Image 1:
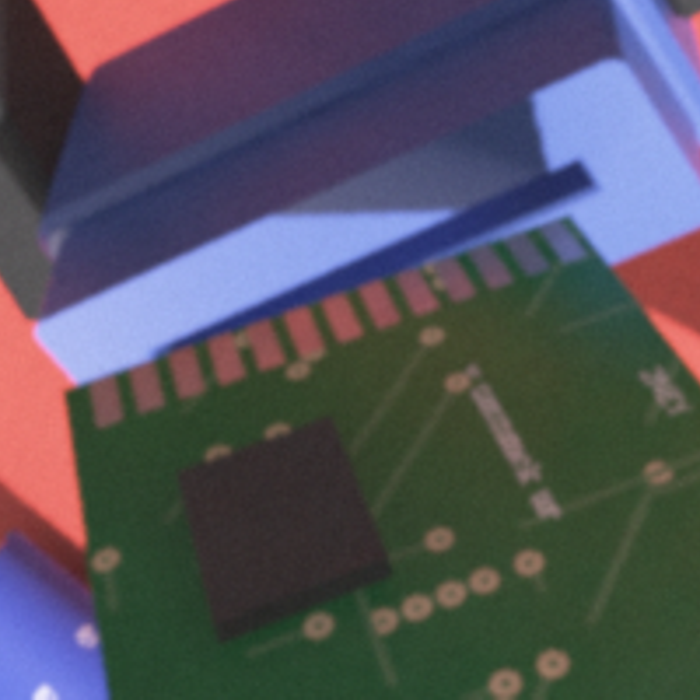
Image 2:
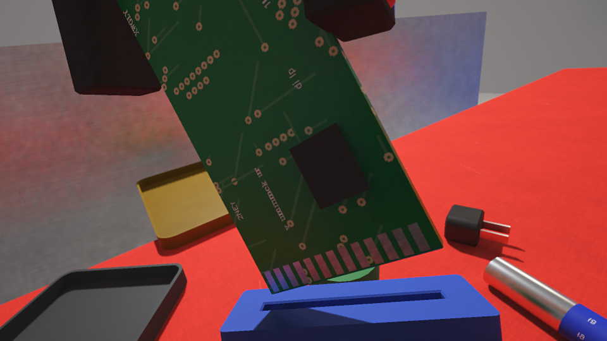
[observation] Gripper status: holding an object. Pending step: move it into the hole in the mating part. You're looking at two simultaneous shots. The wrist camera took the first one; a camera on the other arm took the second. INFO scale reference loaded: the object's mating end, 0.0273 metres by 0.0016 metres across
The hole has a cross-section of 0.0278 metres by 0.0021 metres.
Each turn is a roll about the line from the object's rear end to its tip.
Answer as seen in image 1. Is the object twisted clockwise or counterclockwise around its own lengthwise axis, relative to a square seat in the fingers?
Counterclockwise
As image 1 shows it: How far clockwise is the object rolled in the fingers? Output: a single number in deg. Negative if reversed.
-2
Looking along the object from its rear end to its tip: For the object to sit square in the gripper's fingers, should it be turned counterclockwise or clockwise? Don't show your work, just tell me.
Clockwise
